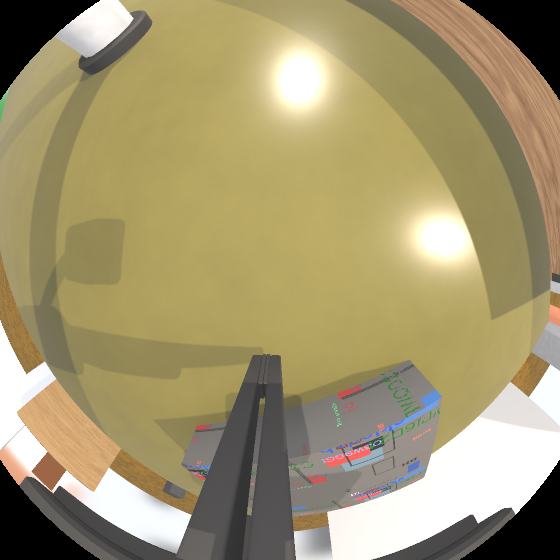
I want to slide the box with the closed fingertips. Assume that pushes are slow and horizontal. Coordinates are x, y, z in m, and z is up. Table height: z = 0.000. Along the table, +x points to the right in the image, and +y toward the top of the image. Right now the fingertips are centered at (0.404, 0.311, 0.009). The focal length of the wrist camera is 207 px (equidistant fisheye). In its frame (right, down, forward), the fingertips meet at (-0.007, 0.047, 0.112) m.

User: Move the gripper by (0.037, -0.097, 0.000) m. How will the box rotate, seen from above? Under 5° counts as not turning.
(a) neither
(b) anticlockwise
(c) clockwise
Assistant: a

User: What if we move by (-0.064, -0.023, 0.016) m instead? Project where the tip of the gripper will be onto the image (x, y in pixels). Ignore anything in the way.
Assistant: (166, 395)

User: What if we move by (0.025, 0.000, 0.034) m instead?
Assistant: (319, 404)

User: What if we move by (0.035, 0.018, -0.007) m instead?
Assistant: (327, 328)

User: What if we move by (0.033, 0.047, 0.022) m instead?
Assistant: (343, 293)
